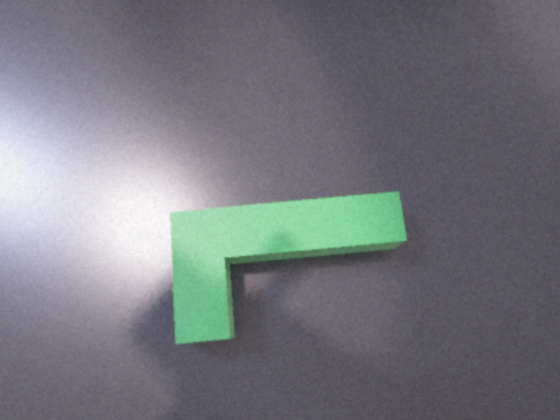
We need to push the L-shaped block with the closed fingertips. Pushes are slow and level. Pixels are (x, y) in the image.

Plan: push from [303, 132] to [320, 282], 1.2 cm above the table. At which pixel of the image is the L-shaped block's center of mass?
[266, 248]

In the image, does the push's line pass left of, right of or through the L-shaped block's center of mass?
Right of it

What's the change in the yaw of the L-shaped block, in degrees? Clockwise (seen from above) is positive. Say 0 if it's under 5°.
41
